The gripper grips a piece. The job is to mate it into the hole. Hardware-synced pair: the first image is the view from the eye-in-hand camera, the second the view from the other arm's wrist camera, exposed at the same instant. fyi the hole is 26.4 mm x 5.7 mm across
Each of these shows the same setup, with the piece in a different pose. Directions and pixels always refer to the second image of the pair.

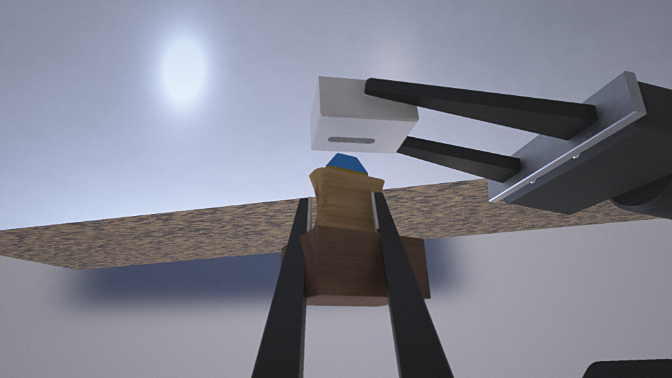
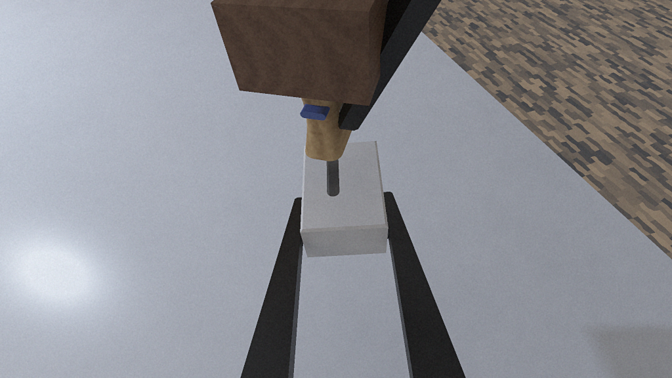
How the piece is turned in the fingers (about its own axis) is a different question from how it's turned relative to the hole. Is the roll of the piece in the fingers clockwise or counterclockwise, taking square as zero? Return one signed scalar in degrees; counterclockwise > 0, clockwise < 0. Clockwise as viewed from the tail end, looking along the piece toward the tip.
-32

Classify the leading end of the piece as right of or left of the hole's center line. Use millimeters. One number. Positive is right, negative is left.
3

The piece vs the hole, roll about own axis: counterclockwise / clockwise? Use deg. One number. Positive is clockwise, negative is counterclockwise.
18

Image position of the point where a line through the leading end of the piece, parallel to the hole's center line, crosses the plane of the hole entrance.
(338, 166)

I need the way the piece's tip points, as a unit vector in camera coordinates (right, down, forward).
[0.07, 0.64, 0.77]

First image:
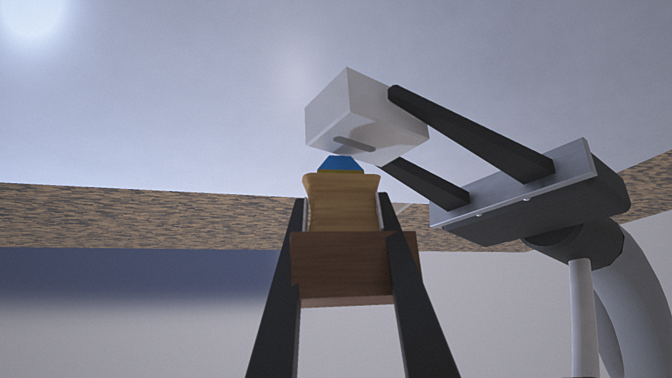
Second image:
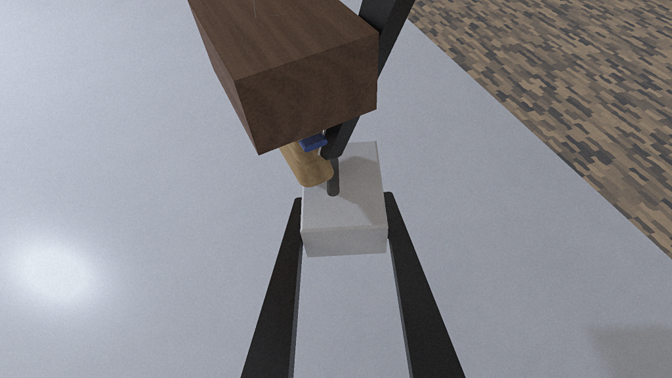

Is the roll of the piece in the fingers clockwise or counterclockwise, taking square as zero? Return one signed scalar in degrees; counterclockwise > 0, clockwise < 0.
-13

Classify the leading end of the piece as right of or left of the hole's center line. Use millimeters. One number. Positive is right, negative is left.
-12

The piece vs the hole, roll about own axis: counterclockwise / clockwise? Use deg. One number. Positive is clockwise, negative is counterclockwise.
-26

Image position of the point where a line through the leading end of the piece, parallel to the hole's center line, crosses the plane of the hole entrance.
(305, 174)

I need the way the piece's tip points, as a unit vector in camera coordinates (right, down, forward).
[0.06, 0.62, 0.78]

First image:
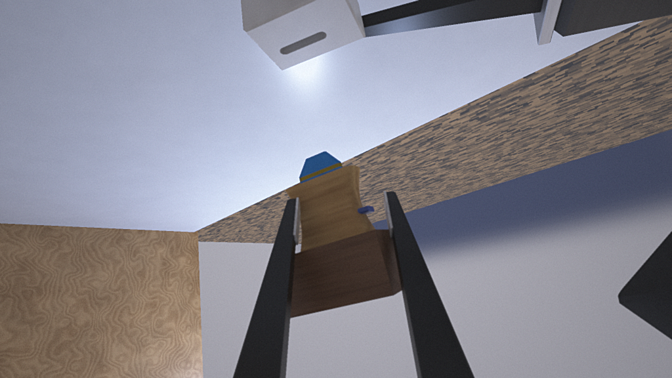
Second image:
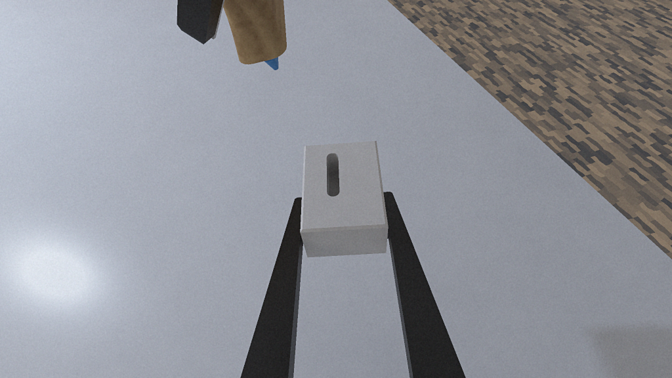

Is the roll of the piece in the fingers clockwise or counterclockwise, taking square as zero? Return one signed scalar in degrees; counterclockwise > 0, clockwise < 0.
23

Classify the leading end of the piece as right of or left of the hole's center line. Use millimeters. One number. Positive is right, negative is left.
-15

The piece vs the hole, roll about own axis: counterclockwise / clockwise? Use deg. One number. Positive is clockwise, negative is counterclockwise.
-5

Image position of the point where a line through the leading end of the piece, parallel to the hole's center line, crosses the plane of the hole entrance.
(299, 163)

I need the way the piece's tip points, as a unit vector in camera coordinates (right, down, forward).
[0.19, 0.55, 0.81]

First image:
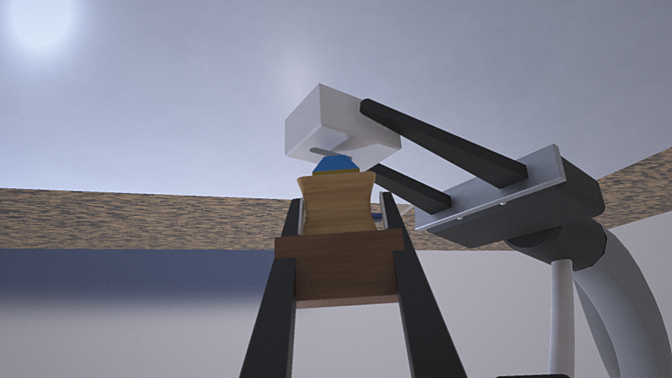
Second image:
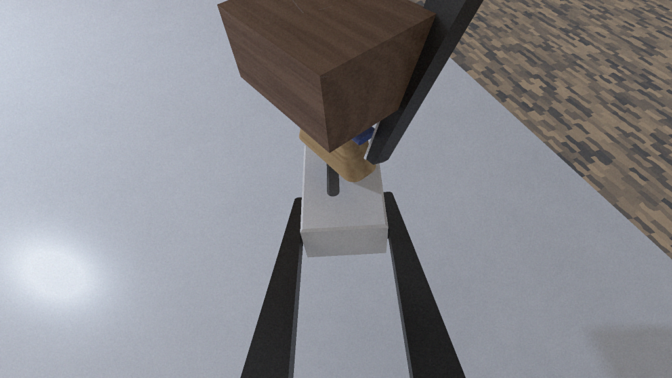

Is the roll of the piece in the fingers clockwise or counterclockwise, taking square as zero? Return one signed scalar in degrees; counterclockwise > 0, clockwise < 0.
0

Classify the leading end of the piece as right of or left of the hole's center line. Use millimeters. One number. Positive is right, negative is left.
2

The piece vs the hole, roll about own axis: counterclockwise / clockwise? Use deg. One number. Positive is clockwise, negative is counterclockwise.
-38

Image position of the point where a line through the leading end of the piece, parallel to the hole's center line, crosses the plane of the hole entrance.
(338, 173)

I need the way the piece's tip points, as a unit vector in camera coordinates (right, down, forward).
[0.07, 0.62, 0.78]

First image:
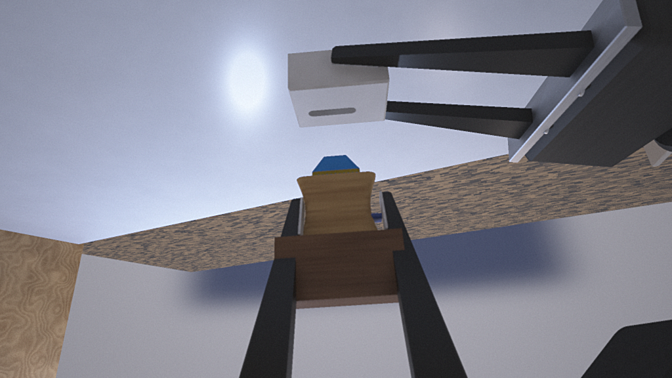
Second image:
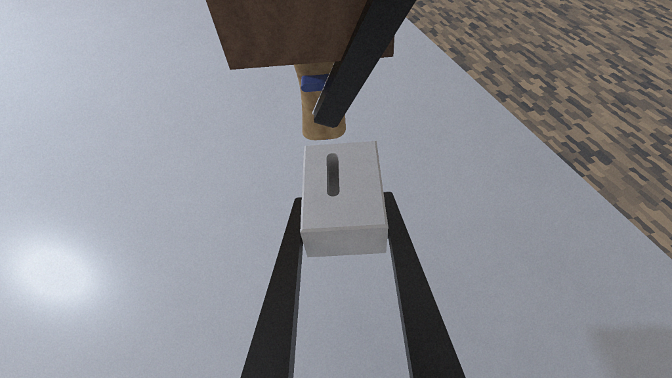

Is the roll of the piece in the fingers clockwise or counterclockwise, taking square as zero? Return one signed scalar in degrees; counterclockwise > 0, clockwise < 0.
0

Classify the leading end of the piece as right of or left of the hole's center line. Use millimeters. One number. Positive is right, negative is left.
0

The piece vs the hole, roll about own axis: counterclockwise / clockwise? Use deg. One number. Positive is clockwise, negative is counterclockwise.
0

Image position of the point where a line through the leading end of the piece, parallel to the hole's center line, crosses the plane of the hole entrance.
(332, 173)

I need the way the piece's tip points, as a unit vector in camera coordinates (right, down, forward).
[0.07, 0.62, 0.78]
